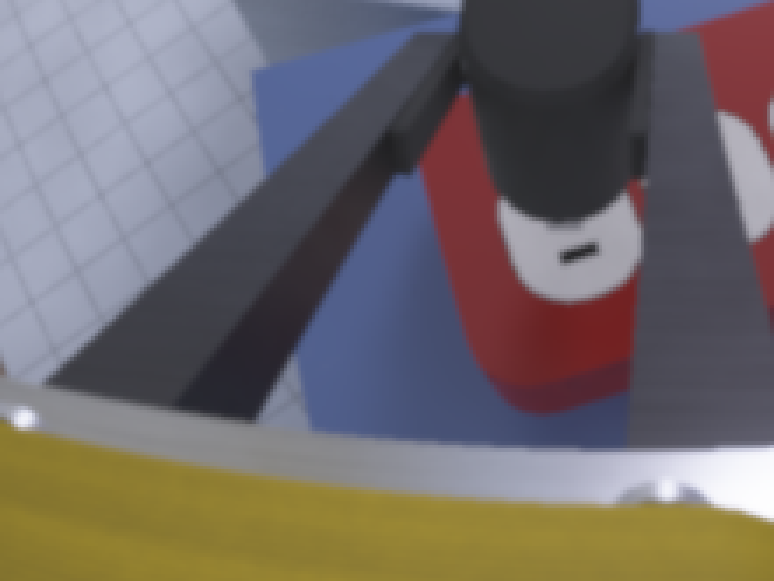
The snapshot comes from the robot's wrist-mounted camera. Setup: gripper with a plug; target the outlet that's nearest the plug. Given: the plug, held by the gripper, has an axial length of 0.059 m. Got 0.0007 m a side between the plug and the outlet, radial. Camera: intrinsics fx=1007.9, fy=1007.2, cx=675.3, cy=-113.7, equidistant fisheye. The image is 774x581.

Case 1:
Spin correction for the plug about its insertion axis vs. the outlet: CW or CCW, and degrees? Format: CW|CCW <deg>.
CCW 20.1
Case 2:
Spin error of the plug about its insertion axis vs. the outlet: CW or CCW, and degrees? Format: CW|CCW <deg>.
CW 20.1
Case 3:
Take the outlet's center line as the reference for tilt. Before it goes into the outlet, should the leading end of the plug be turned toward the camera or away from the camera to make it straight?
toward
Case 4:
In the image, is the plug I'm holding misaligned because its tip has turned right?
No
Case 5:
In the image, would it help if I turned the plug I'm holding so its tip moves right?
Yes
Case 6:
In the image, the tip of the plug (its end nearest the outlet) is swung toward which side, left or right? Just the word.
left
